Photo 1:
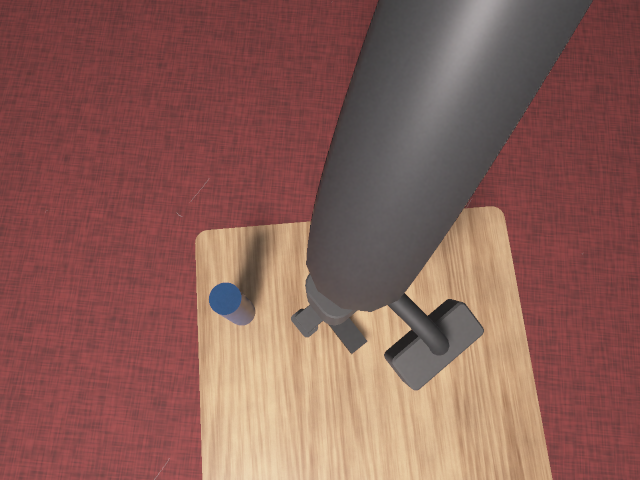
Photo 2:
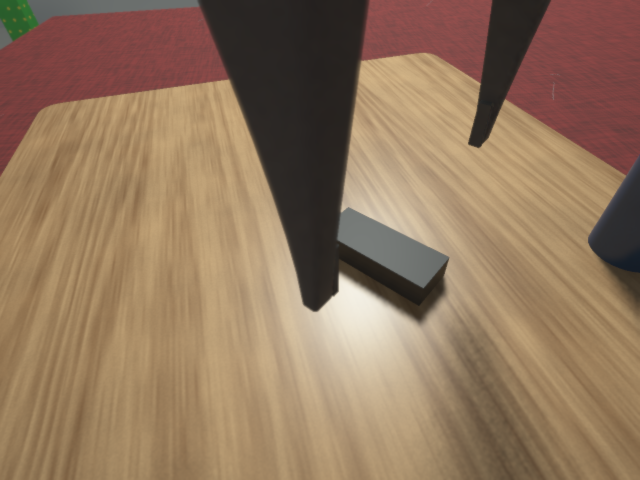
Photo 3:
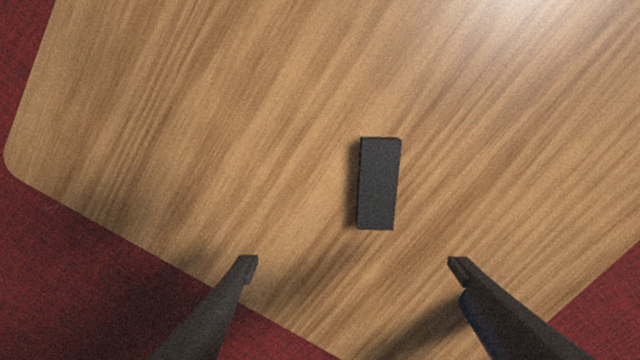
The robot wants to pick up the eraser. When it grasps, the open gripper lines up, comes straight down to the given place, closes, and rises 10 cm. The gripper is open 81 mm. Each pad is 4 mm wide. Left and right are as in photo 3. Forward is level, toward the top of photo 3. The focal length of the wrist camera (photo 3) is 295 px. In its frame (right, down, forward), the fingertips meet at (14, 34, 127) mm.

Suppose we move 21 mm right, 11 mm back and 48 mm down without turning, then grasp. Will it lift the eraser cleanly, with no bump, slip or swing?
No.
